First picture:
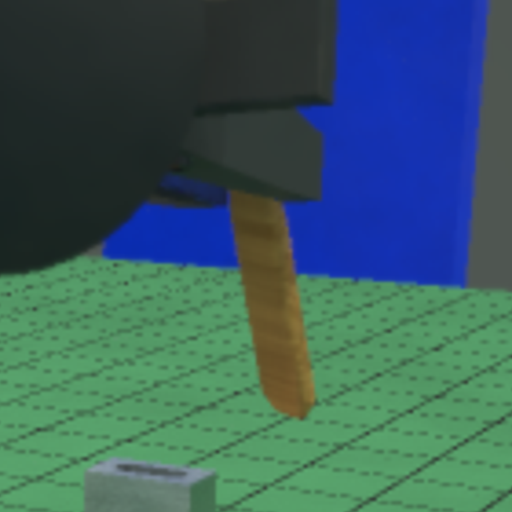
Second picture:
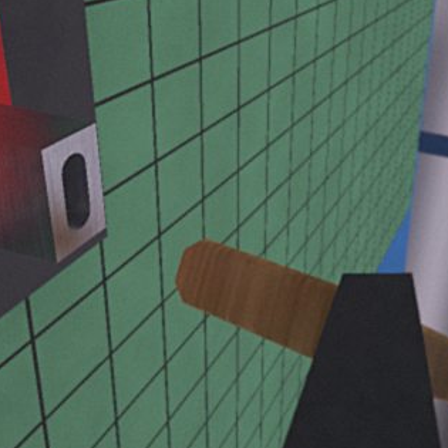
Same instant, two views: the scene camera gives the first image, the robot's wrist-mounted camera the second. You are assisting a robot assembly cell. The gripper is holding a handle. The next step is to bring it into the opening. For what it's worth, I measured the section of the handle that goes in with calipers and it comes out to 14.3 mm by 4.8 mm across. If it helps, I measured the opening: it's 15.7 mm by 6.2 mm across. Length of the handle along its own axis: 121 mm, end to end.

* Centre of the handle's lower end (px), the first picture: [291, 412]
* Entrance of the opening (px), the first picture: [150, 470]
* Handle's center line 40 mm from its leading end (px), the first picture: [259, 223]
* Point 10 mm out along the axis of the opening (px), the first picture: [152, 421]
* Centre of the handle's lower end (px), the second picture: [184, 266]
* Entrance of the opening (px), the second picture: [76, 192]
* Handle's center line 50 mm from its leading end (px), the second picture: [377, 342]
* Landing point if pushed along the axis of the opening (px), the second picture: [136, 254]
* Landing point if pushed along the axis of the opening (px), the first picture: [288, 469]
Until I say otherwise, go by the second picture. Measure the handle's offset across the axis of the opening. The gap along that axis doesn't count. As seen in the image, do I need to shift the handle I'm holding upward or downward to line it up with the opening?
upward
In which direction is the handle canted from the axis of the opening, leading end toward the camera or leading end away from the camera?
Away
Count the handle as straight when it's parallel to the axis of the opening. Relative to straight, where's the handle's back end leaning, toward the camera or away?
It's leaning toward the camera.
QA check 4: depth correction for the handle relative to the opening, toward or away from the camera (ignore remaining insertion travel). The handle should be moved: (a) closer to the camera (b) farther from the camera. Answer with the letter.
a
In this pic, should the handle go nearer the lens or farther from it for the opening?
Nearer
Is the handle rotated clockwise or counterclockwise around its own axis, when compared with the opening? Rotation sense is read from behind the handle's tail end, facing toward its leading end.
Clockwise
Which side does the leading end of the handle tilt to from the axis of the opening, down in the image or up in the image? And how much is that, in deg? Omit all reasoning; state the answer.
Up, 4.8°
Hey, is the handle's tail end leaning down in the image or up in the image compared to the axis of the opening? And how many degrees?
Down, 4.8°
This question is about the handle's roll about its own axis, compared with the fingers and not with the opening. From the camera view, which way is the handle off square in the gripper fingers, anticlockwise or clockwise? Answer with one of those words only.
clockwise
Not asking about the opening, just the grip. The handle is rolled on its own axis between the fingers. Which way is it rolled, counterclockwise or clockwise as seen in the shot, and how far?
Clockwise, 31.1°
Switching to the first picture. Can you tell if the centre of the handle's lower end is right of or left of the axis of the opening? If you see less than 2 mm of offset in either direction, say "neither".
Right
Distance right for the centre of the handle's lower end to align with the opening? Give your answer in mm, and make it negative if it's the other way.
-27.2
